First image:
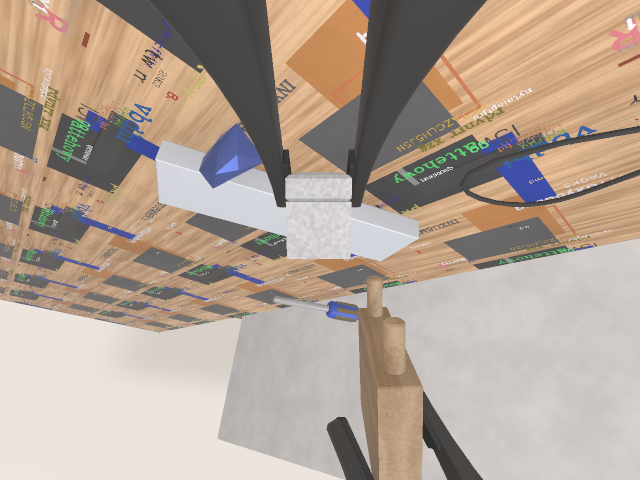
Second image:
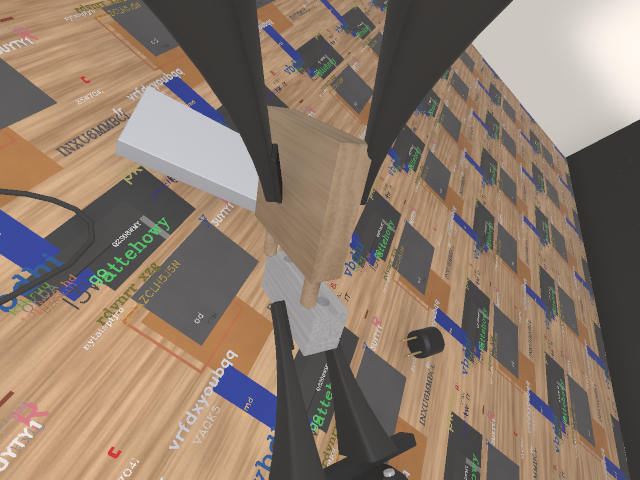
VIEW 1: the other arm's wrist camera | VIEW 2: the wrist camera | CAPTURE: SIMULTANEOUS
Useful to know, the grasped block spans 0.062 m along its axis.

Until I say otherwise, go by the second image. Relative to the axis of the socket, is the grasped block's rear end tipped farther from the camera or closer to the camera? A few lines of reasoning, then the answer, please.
If it were straight, the grasped block would be seen about 57° from end-on
It's seen about 56° from end-on
Its rear end leans 57 - 56 = 1° closer to the camera, so its leading end points farther from the camera
=> Closer
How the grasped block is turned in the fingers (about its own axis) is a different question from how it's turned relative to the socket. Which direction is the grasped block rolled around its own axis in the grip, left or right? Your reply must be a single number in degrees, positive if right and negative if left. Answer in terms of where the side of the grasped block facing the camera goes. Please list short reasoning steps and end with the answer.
Across its leading end, its midline runs from (280, 277) to (293, 275)
Square in the fingers, that would run from (280, 275) to (293, 277)
So it's rolled about 30° right
=> 30
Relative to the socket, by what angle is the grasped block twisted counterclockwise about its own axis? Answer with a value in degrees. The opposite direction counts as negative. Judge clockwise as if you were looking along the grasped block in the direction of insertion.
1
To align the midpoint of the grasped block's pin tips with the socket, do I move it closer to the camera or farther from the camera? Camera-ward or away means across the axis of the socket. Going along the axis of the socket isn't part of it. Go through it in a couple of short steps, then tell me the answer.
The second image: leading end at (286, 276), socket at (304, 278)
The first image: leading end at (382, 295), socket at (318, 238)
Let g be the gap along the axis, d the offset away from the second image's camera, and s the offset to the right in the second image
s ≈ -8.2 mm
In the second image it looks -0.9 mm out along the axis: 0.84 g + 0.54 d + 0.02 s = -0.9
In the first image it looks 18.8 mm out along the axis: 0.98 g - 0.17 d + 0.11 s = 18.8
Solving: g = 15.6 mm, d = -25.7 mm
=> Farther
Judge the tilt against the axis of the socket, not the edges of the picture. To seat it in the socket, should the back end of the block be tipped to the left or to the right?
right
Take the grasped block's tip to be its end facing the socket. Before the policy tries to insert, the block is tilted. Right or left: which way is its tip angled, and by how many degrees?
Right, 3 degrees
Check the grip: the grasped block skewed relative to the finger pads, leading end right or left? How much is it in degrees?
Left, 9°
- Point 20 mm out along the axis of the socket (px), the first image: (319, 289)
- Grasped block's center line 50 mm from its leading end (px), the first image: (384, 424)
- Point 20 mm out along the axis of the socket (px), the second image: (313, 244)
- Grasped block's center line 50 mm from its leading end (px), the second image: (307, 157)
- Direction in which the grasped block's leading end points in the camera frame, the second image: [-0.18, 0.87, 0.46]
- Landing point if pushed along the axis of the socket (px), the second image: (280, 305)
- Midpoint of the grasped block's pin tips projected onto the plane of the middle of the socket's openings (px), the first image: (384, 250)
